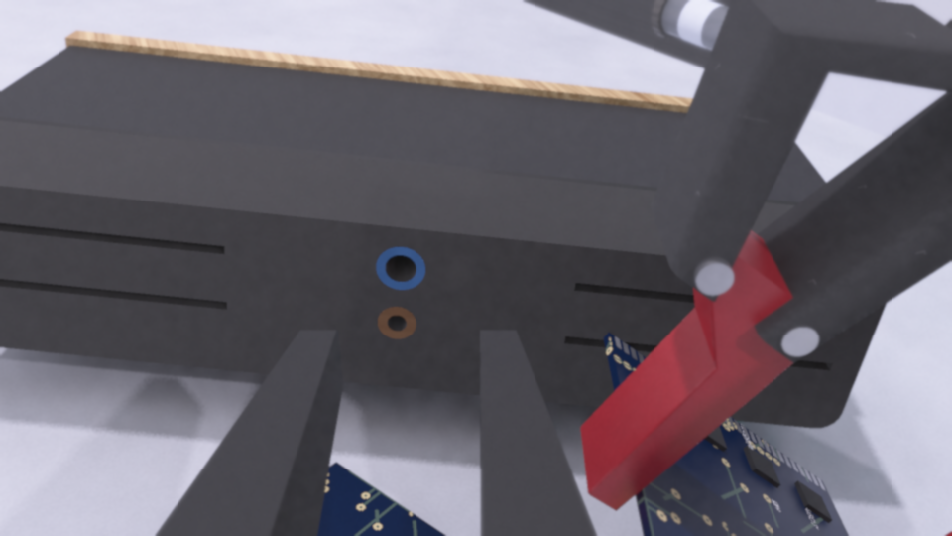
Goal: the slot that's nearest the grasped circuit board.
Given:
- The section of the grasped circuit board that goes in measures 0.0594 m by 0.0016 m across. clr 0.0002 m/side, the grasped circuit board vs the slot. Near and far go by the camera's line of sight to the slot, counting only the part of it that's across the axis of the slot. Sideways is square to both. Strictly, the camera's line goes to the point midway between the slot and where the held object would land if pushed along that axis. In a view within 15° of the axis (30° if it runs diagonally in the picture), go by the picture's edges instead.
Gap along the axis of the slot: 19.9 mm

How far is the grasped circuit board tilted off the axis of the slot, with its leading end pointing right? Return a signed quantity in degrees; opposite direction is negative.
-1

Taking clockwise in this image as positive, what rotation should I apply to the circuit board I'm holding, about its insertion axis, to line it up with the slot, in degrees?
-31°
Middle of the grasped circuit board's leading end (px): [717, 411]
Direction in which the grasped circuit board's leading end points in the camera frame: [0.02, -0.46, 0.89]
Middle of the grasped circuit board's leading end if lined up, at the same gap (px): [717, 411]

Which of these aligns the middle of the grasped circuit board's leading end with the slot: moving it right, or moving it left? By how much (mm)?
Right, 0.1 mm

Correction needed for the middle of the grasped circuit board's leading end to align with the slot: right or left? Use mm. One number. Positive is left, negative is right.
-0.1
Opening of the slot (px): [698, 353]

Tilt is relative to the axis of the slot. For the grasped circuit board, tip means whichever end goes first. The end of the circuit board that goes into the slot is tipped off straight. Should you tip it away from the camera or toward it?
toward
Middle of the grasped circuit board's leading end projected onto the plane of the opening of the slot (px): [698, 353]
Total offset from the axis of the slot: 0.1 mm
